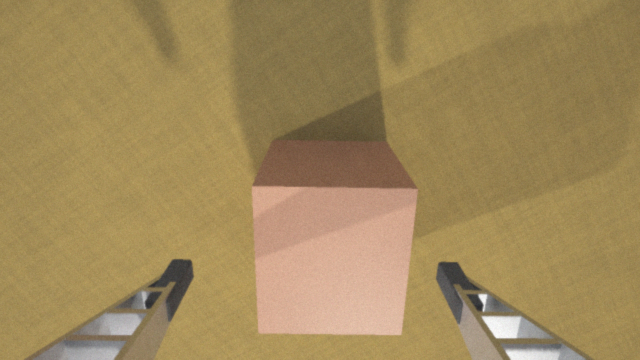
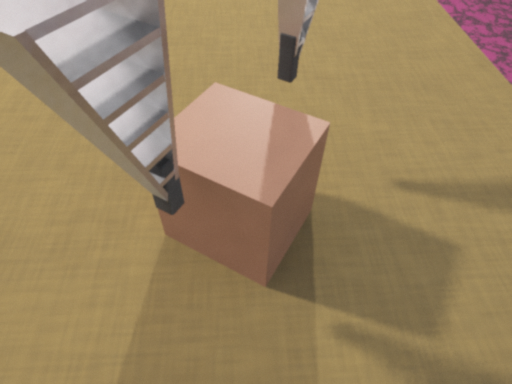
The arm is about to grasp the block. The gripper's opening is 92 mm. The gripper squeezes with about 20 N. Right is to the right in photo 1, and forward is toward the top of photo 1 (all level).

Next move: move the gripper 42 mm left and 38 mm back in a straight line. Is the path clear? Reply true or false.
false
